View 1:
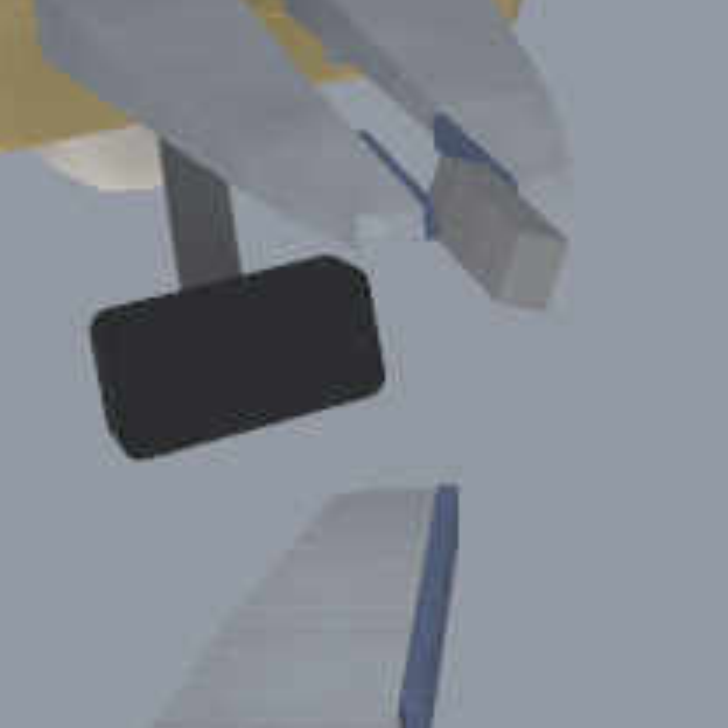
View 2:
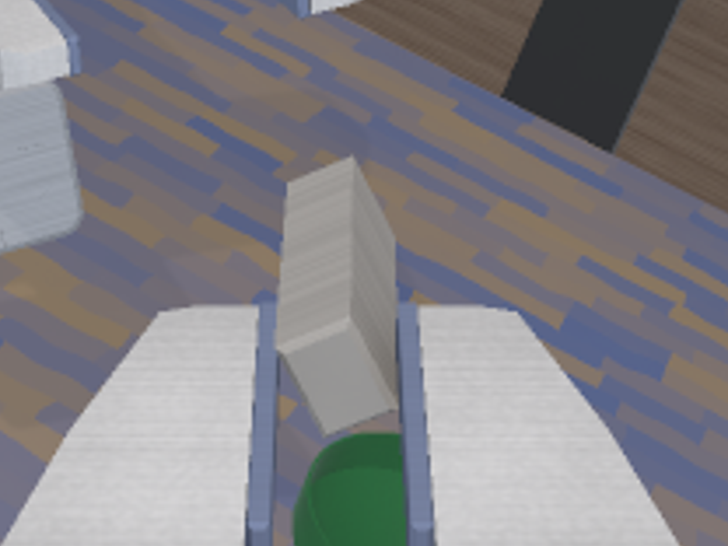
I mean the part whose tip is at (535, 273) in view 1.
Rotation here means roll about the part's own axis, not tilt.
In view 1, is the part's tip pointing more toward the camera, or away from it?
toward
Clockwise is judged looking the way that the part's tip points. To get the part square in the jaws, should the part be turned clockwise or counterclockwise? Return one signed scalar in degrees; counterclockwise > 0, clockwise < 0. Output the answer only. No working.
-25.4
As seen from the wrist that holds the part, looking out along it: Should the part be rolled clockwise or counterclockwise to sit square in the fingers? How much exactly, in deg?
clockwise, 25.4°
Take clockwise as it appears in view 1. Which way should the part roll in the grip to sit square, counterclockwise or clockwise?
counterclockwise
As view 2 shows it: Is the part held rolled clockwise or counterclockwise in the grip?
counterclockwise
